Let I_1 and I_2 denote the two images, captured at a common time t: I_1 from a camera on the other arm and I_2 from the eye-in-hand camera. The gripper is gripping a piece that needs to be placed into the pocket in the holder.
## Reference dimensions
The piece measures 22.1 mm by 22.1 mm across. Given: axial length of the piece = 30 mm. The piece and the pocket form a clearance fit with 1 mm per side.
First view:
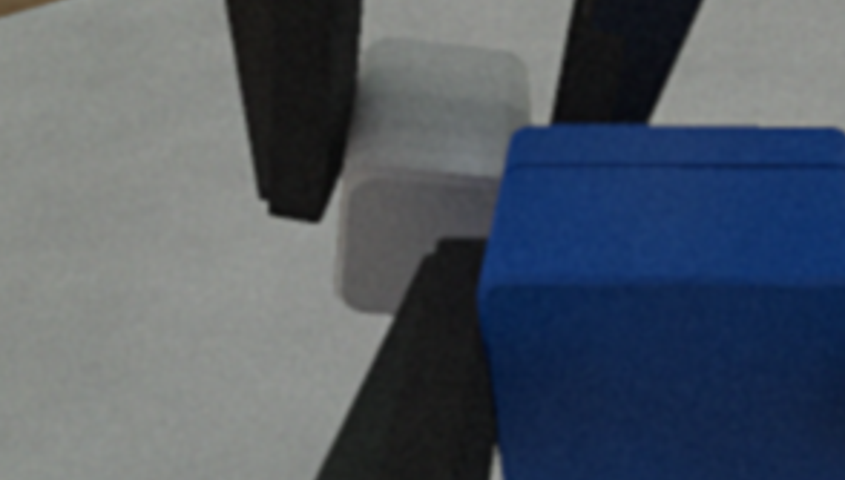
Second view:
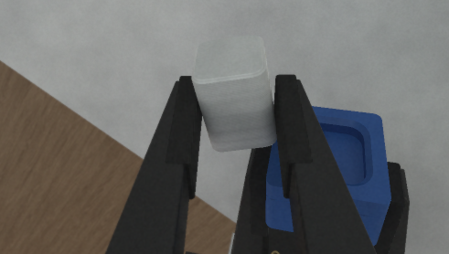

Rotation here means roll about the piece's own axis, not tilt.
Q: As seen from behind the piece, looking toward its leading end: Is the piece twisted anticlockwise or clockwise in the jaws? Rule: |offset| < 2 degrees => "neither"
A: neither
